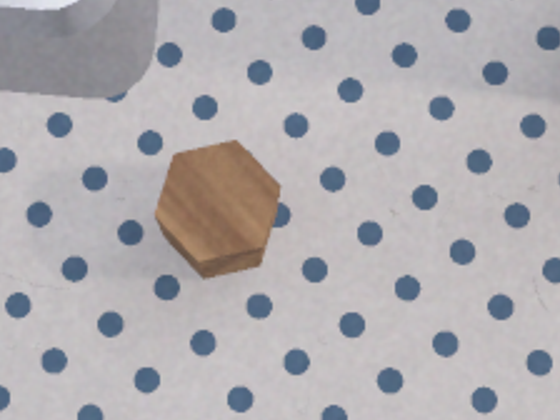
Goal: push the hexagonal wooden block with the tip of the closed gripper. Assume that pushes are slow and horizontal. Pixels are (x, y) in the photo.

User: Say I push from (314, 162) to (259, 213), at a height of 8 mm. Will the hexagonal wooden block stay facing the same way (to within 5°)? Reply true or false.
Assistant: false
